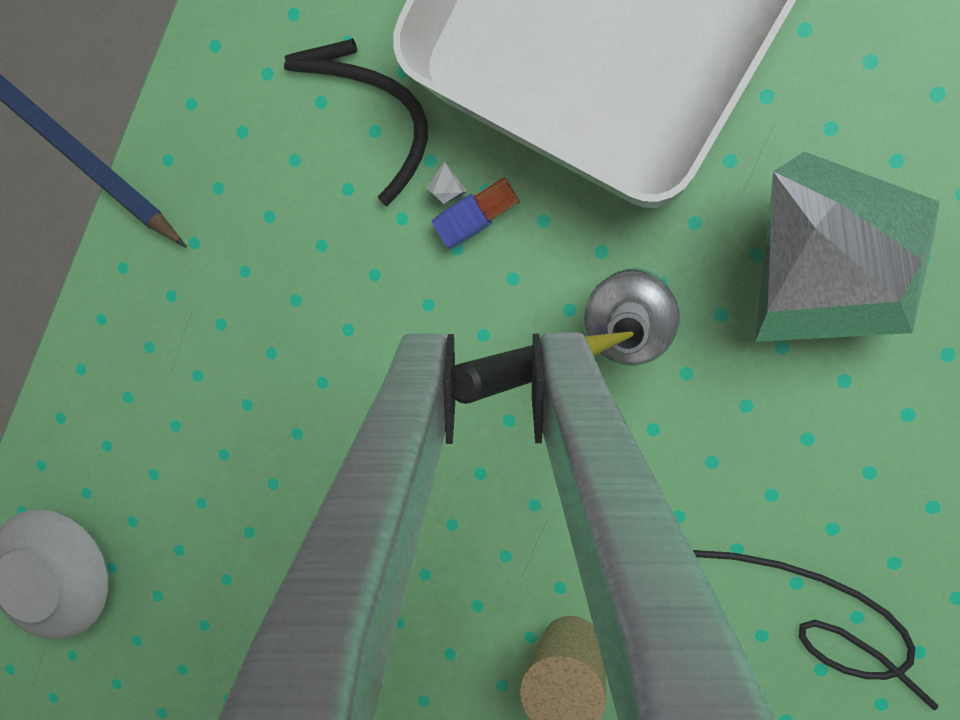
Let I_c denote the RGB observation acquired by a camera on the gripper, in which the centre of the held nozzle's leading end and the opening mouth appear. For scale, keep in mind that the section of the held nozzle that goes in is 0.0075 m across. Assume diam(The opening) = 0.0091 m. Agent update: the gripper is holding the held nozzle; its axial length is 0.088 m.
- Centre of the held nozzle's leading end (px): (630, 334)
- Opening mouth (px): (628, 333)
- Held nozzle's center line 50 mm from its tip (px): (550, 357)
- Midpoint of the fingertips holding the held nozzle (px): (493, 364)
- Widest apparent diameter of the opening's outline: 32 px
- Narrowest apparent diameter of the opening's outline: 31 px
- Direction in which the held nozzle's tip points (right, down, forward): [0.52, -0.14, 0.84]
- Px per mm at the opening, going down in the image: 3.5

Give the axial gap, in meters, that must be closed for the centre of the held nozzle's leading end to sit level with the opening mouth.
Can't tell exactly from nearly end-on: roughly 0.000 to 0.017 m. A look from the side would help.
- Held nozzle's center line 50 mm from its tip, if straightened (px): (627, 356)
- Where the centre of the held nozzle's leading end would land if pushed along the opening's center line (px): (631, 333)

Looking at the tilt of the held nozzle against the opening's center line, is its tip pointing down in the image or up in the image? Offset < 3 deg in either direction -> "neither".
neither

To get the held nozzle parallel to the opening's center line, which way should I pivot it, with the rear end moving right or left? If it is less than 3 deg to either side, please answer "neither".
Right

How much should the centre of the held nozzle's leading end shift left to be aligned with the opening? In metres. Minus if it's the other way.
0.001

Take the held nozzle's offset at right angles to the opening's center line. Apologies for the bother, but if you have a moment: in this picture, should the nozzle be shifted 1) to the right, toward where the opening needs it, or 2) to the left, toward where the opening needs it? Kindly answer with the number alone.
2
